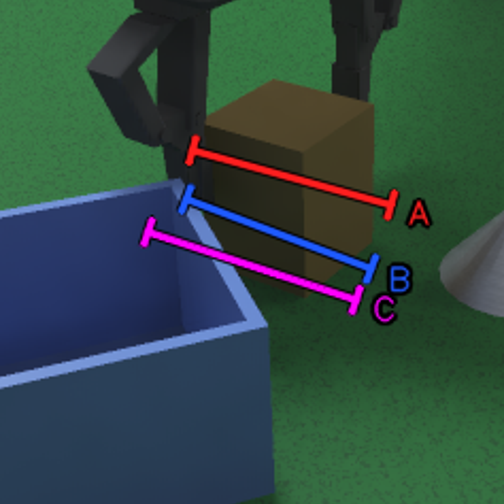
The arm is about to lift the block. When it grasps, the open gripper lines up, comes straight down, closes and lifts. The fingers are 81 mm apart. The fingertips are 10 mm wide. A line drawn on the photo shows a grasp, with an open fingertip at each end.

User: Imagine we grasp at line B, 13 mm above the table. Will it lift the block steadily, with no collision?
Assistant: Yes
